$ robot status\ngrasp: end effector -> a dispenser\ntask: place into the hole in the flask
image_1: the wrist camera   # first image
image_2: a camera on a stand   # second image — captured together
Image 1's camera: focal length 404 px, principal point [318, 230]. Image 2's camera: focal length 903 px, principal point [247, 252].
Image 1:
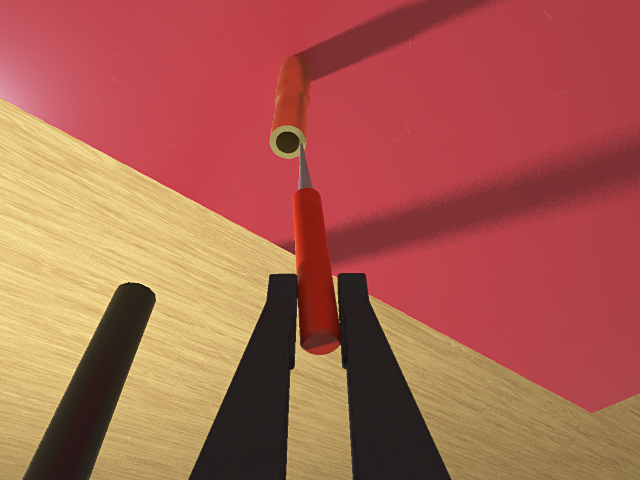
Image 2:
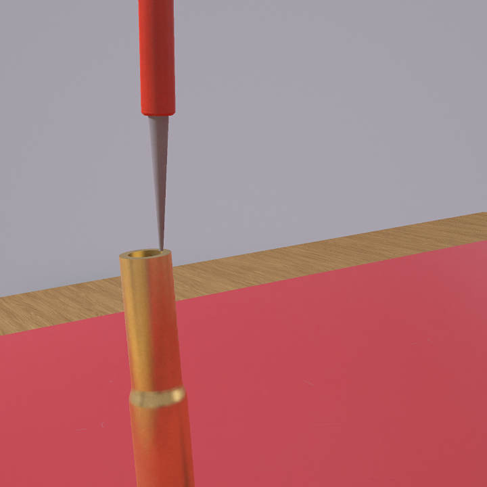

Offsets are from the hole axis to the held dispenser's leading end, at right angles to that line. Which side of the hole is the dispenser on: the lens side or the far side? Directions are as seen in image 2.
the lens side

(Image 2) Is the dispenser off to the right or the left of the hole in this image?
The right

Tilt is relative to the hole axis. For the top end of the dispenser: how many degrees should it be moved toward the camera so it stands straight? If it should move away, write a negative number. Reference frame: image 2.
-2°

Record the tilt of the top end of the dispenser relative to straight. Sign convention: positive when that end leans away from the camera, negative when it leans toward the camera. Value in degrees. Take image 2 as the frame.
-2°

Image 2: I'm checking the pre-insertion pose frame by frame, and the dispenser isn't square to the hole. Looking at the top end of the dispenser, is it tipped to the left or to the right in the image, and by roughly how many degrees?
To the right, about 4°

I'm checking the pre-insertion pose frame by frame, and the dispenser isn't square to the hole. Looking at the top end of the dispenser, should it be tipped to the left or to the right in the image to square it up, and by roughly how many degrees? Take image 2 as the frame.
To the left, about 4°
